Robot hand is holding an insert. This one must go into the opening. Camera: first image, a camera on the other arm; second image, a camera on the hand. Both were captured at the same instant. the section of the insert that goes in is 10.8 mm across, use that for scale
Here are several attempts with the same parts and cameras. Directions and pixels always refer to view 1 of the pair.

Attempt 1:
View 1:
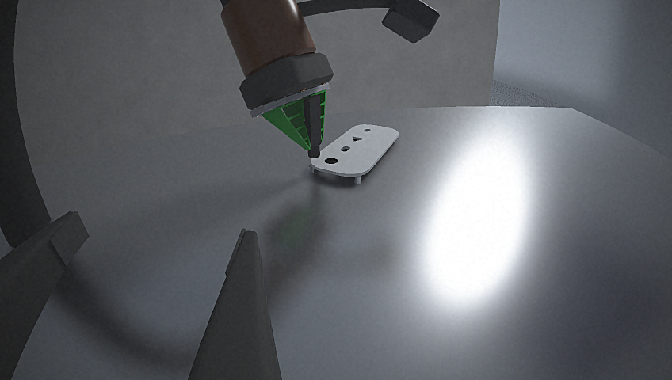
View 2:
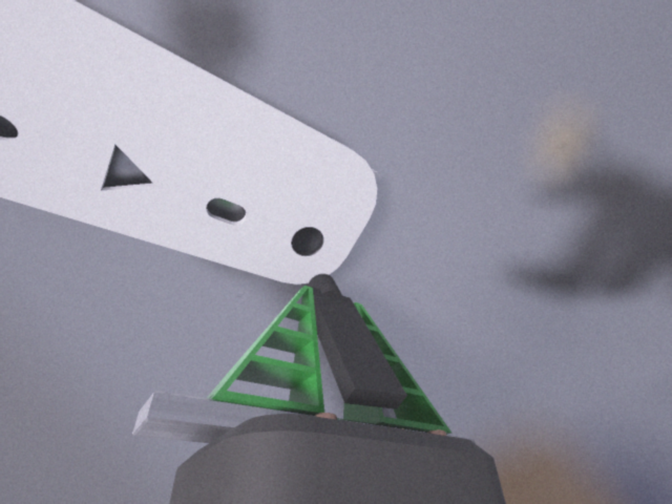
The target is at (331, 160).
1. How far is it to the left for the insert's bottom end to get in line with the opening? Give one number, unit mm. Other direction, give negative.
-15.6
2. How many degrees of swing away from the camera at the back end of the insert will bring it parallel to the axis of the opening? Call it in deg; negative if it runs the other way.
+2
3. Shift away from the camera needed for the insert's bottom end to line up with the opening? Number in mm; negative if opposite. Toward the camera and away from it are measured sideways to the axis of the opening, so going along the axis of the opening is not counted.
+3.3
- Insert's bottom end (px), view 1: (314, 155)
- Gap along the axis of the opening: 7.1 mm

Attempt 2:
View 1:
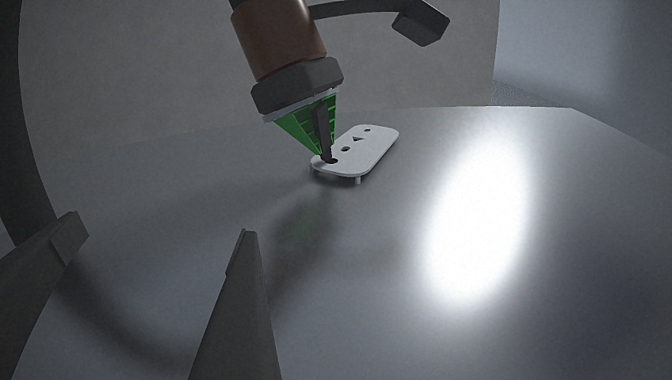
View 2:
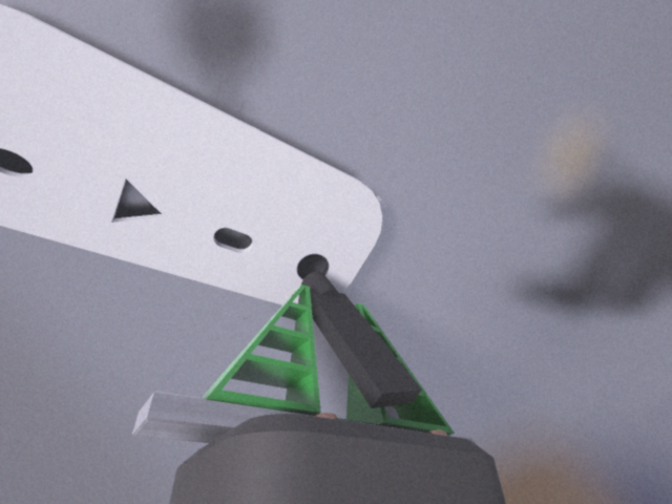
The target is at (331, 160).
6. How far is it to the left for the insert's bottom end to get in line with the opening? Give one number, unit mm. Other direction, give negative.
-4.5
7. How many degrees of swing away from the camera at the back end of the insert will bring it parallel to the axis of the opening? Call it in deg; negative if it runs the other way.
+14
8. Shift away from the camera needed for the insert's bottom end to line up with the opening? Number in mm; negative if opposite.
-0.6
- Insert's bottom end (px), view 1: (326, 157)
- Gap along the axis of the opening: 3.3 mm
